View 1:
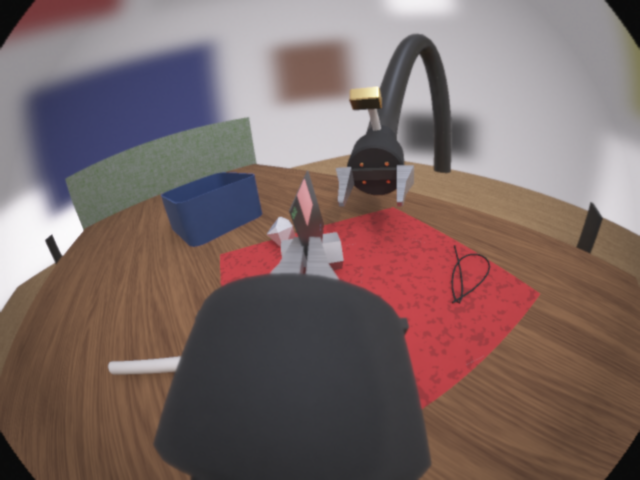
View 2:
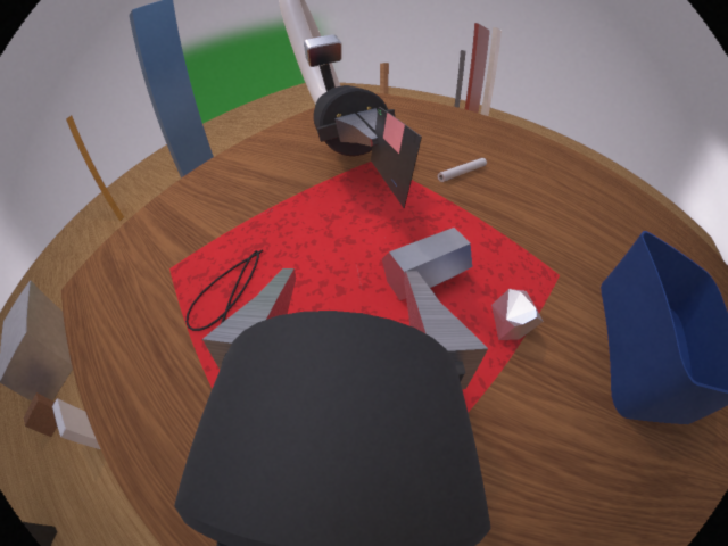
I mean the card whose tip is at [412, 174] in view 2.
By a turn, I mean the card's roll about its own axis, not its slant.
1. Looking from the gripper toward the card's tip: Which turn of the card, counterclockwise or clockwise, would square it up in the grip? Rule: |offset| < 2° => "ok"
Clockwise
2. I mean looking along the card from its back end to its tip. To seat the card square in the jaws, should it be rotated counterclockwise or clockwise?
Clockwise
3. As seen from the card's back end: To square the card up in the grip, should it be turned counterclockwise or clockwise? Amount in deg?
Clockwise, 17°
